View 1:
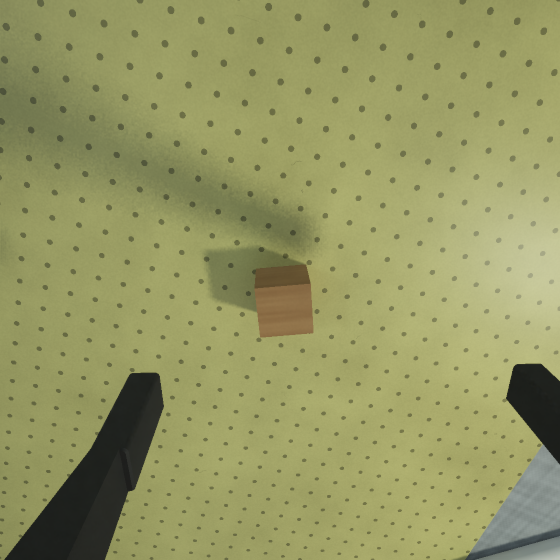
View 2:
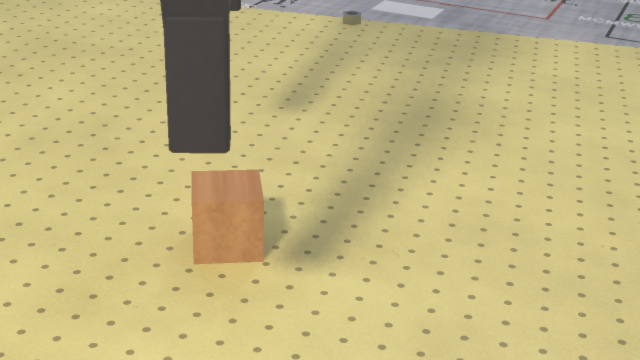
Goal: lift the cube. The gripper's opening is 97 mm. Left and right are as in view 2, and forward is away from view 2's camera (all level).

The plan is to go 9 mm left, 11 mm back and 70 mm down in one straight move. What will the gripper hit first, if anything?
The table
